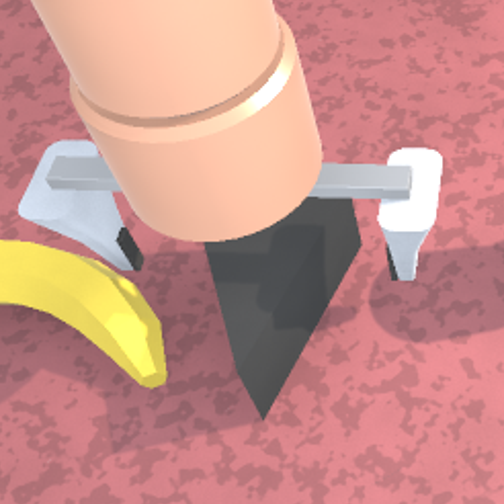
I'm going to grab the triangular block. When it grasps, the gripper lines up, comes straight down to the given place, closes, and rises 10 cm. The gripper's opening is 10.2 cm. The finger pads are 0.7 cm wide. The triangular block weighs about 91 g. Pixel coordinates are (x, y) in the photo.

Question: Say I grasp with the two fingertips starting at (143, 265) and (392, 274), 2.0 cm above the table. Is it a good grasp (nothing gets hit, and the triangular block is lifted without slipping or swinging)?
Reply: Yes
